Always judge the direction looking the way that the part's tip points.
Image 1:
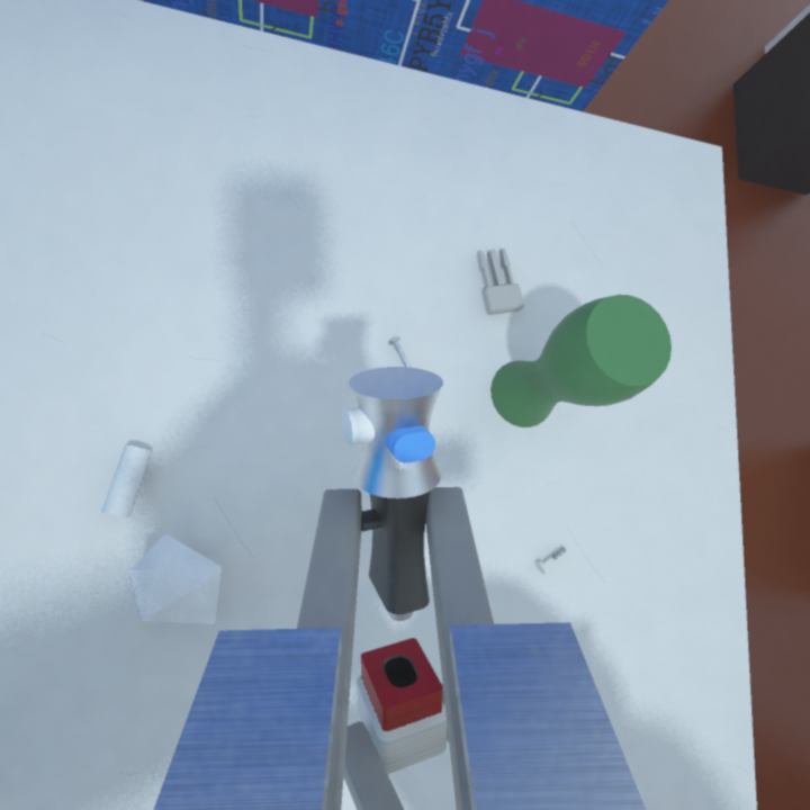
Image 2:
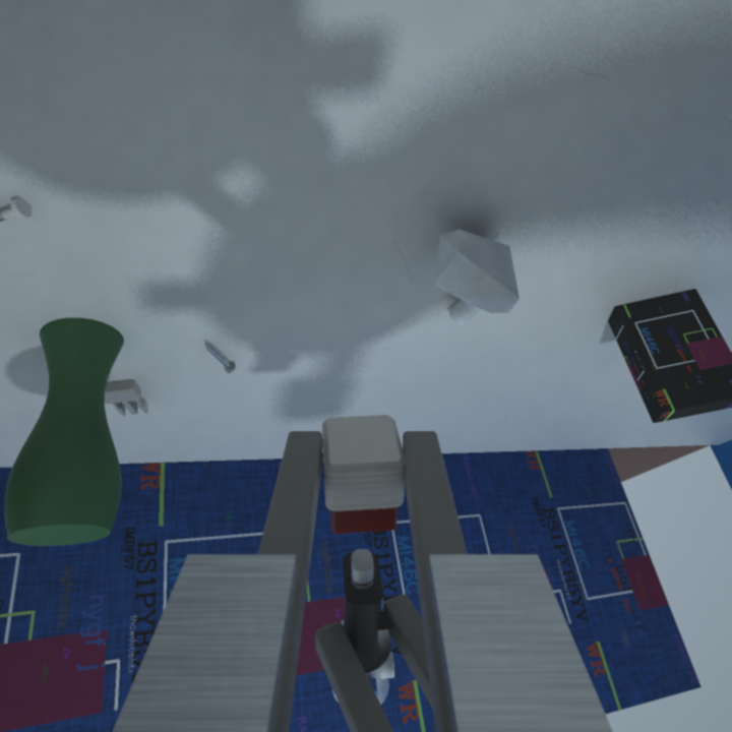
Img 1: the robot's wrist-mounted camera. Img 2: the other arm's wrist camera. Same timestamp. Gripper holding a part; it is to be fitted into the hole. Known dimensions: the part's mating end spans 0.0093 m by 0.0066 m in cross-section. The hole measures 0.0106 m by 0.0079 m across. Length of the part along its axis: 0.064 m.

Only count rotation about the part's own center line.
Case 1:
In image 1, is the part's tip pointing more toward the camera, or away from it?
away

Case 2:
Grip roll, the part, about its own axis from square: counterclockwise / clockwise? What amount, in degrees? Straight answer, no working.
20° counterclockwise

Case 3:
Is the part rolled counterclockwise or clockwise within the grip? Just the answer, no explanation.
counterclockwise

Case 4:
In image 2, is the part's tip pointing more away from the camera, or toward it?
toward
